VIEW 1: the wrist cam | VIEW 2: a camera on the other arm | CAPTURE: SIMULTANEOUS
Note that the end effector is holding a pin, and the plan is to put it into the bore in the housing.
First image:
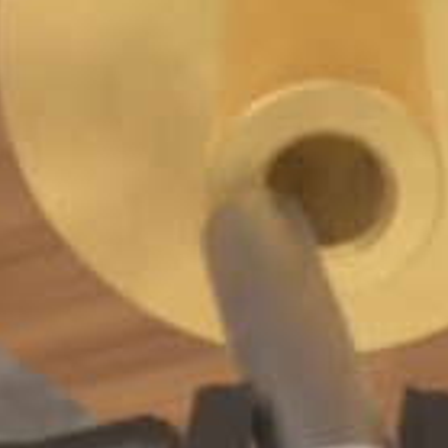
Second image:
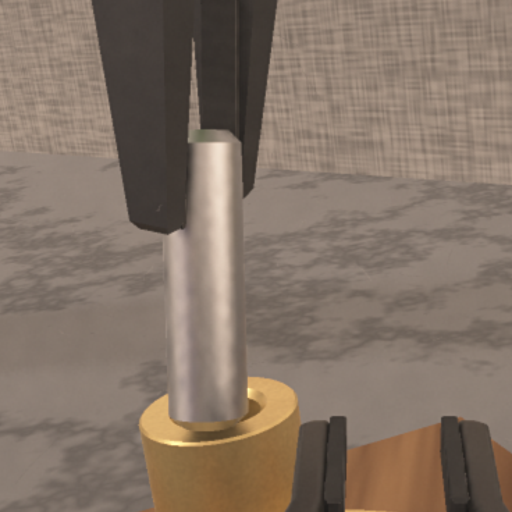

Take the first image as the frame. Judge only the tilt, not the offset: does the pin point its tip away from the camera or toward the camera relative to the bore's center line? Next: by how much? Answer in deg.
1° toward

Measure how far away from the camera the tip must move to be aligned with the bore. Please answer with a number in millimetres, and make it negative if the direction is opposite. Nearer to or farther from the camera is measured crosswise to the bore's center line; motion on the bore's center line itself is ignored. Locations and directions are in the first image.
-3.1

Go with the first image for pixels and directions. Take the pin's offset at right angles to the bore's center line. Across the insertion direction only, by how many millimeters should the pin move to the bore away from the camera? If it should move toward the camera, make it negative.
-3.1 mm

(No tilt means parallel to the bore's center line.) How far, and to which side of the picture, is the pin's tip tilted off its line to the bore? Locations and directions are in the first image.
12° to the left

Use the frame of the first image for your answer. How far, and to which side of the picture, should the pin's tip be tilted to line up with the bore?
12° to the right

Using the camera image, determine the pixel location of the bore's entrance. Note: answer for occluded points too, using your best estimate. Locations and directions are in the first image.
(324, 199)

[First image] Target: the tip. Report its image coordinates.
(251, 230)

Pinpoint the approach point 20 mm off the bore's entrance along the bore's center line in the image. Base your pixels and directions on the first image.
(327, 313)

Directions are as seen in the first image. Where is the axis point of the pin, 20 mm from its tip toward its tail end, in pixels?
(289, 346)

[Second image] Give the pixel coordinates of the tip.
(209, 424)

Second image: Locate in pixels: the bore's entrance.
(218, 407)

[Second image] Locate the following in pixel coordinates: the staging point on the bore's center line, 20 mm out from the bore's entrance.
(198, 285)

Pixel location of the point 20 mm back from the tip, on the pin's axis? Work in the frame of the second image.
(204, 290)

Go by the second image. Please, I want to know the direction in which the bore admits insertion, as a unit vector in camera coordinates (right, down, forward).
[0.10, 0.94, 0.32]

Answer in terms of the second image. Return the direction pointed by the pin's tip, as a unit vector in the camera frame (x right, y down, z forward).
[0.01, 0.99, 0.13]

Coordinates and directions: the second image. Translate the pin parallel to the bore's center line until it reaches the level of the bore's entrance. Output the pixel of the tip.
(210, 430)

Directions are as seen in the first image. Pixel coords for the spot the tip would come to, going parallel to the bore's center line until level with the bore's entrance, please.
(251, 225)
